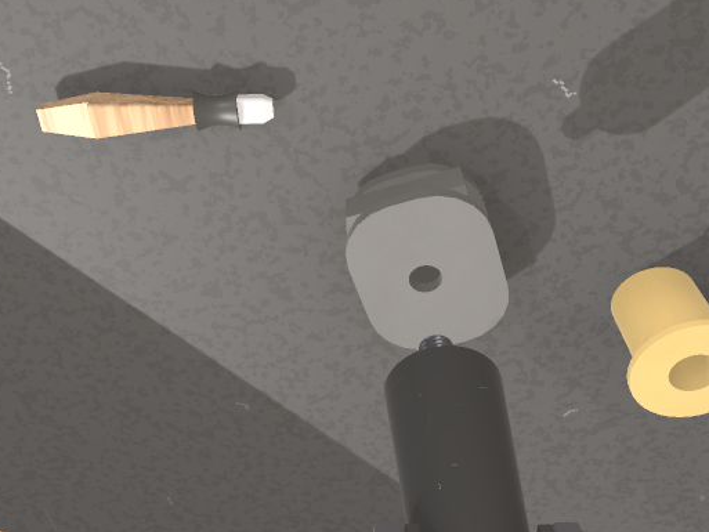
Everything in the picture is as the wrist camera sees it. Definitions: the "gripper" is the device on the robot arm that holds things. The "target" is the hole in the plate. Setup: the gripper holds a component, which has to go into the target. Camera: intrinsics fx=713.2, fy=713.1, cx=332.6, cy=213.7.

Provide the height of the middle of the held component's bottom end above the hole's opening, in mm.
27.1
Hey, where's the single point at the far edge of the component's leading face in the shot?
(437, 359)
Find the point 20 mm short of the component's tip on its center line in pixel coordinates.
(447, 415)
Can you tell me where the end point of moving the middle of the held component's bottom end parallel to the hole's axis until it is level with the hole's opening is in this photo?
(424, 274)
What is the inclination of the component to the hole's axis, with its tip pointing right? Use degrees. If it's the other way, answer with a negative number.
-1.1
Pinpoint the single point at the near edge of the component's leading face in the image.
(433, 334)
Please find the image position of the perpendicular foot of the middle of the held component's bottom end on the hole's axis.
(436, 351)
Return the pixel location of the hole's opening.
(425, 278)
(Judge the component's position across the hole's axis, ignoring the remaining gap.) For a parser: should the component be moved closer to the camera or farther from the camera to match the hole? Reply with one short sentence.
It should be moved farther from the camera.
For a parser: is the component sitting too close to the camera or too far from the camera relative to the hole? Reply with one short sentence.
It is too close to the camera.
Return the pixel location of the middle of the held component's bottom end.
(435, 346)
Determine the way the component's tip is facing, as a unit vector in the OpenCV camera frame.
[0.00, -0.54, 0.84]
